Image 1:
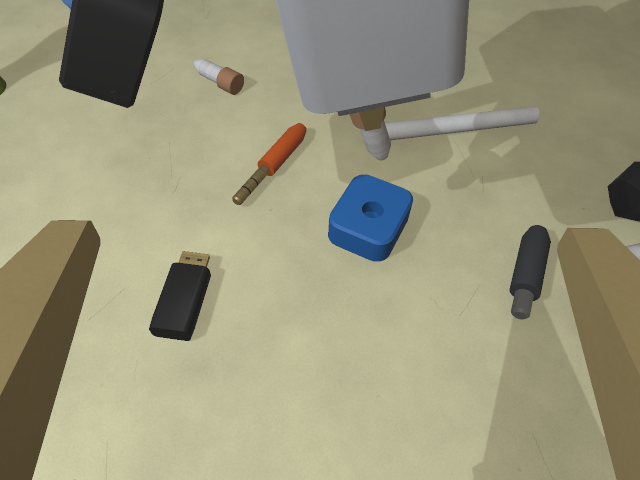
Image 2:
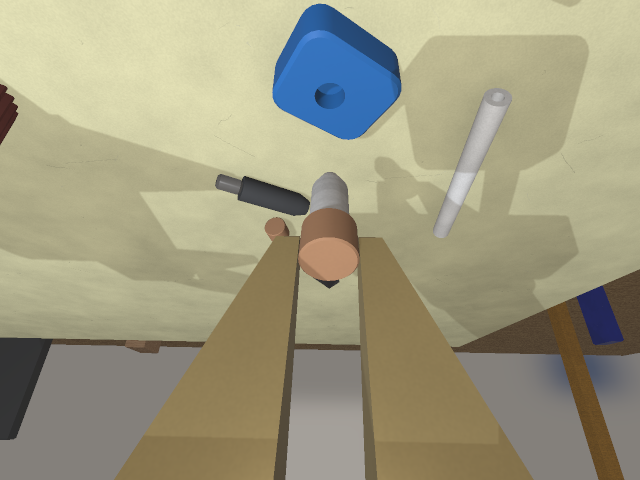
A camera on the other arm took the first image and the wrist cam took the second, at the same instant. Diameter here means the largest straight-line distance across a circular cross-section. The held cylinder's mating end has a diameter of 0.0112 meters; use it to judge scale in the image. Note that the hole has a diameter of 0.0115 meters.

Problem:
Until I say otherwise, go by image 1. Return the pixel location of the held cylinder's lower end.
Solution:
(382, 155)
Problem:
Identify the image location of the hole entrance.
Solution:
(372, 209)
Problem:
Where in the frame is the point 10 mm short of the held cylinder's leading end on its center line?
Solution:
(377, 141)
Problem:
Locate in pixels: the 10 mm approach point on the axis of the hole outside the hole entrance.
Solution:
(375, 197)
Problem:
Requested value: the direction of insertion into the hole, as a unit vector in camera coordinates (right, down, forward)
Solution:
[-0.03, 0.59, 0.81]
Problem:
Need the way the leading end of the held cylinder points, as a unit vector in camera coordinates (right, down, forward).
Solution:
[0.31, 0.52, 0.79]
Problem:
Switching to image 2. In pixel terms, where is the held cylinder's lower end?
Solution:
(330, 179)
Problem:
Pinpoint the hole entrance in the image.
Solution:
(329, 96)
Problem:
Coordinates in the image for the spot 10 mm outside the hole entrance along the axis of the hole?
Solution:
(329, 115)
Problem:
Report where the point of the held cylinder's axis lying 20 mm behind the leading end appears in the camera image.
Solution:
(329, 217)
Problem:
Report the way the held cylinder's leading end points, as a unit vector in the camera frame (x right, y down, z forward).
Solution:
[0.02, -0.68, 0.73]
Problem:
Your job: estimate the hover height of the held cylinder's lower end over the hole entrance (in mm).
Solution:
39.3
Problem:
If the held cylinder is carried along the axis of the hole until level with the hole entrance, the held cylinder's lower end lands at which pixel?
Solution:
(330, 96)
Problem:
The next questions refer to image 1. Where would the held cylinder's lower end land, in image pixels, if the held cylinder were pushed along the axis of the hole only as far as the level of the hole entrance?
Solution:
(372, 209)
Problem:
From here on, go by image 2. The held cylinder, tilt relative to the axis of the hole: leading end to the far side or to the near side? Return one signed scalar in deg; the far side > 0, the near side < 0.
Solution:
20
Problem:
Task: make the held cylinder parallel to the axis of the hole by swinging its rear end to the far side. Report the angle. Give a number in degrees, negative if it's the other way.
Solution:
20
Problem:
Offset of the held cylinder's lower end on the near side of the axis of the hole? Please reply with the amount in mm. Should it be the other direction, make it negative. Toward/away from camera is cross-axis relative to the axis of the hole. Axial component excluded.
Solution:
0.0
